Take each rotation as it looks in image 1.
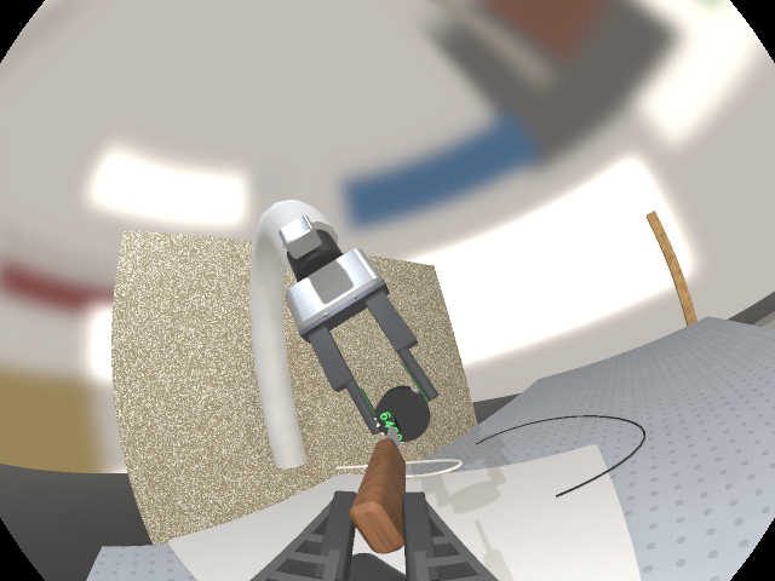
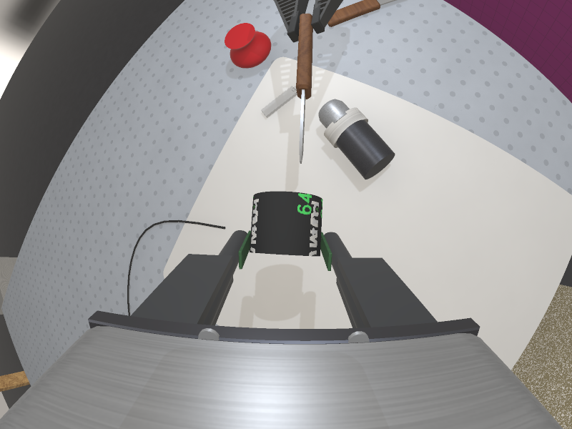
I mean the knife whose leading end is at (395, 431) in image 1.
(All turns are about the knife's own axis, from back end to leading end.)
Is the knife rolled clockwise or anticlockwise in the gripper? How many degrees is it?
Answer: Anticlockwise, 26 degrees
